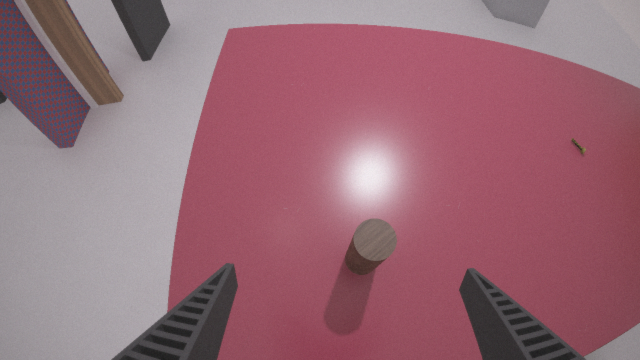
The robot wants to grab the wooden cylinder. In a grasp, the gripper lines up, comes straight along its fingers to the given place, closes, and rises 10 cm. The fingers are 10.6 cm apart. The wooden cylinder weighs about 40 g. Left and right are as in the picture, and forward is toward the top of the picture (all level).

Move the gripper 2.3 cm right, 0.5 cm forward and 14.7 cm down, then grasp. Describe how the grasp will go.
The fingers miss it, and close on air.
